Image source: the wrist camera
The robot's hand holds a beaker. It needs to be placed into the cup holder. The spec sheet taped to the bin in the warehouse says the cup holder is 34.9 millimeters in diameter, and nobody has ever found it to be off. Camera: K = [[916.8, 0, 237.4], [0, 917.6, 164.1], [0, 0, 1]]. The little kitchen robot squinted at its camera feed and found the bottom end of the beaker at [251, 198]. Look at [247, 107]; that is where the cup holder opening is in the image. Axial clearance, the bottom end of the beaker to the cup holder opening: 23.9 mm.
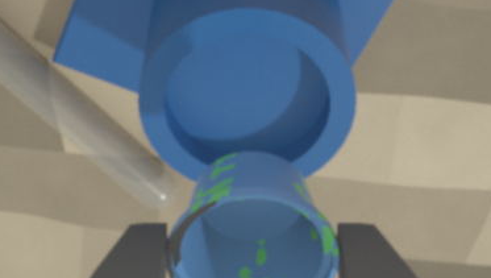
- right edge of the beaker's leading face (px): [308, 197]
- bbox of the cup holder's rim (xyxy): [164, 33, 330, 173]
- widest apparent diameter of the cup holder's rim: 166 px
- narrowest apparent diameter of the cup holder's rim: 139 px
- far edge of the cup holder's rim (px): [248, 173]
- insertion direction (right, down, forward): [0.00, -0.60, 0.80]
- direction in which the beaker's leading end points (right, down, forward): [0.00, -0.60, 0.80]
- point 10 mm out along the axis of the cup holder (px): [247, 134]
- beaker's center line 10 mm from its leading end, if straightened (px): [251, 232]
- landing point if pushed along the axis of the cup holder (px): [249, 127]
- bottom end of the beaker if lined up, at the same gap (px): [248, 176]
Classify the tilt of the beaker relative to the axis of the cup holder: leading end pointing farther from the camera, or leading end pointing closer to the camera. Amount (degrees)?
0.0°
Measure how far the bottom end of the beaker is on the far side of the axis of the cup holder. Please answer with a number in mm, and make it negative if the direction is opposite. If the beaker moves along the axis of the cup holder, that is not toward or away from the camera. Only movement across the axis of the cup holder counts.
+5
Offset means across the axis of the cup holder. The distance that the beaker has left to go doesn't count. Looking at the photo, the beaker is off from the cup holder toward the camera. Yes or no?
No
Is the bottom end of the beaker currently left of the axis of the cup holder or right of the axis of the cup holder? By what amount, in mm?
0 mm
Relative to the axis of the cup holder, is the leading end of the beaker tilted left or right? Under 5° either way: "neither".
neither
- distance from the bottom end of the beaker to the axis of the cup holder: 5 mm
